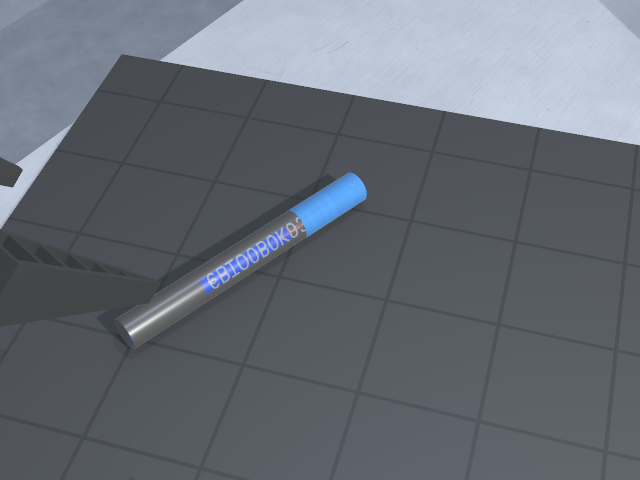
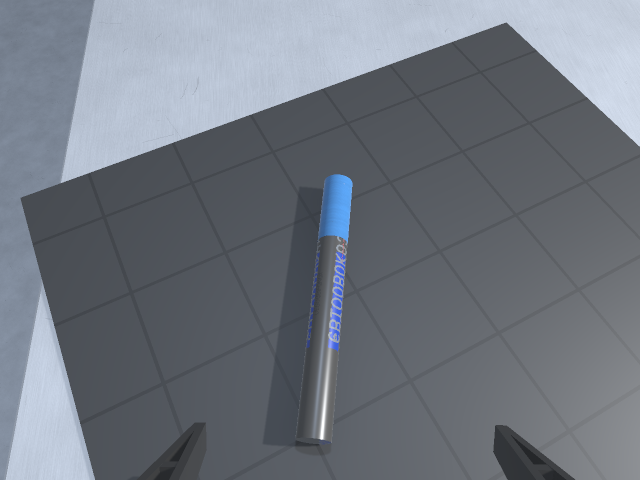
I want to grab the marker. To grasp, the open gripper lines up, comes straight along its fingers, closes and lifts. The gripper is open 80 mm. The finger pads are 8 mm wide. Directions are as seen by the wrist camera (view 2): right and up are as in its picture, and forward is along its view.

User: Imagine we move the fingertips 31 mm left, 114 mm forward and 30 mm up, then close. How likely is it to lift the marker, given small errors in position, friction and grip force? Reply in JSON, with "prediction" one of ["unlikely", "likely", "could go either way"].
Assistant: {"prediction": "likely"}

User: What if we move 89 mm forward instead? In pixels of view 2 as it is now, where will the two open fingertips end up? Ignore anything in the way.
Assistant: (250, 359) and (426, 361)

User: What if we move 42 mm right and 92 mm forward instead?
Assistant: (342, 357) and (515, 359)

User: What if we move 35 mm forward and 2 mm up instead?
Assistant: (229, 392) and (459, 394)

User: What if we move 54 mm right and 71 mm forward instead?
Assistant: (373, 369) and (563, 371)

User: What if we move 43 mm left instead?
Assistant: (52, 436) and (340, 438)

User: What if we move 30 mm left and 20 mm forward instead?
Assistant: (127, 411) and (379, 413)
